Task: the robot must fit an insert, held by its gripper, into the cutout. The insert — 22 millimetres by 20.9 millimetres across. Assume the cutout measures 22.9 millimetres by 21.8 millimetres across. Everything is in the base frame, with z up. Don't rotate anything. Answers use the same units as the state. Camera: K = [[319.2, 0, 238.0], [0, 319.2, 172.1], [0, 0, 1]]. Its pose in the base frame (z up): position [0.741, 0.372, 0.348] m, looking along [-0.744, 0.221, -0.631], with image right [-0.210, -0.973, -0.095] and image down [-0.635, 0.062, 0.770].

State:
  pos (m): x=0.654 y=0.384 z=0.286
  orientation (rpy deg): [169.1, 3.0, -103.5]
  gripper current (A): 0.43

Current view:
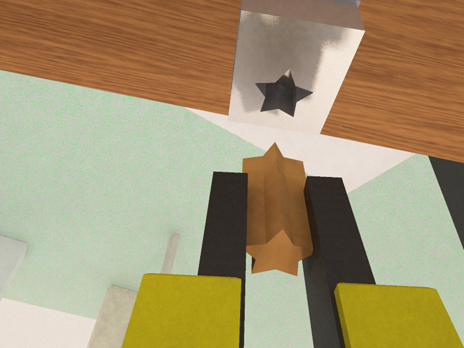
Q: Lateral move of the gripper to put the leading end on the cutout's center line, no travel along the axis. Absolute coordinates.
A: x=0.666 y=0.379 z=0.286

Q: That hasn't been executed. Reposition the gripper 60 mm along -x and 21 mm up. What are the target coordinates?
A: x=0.594 y=0.384 z=0.307

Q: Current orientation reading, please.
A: [169.1, 3.0, -103.5]
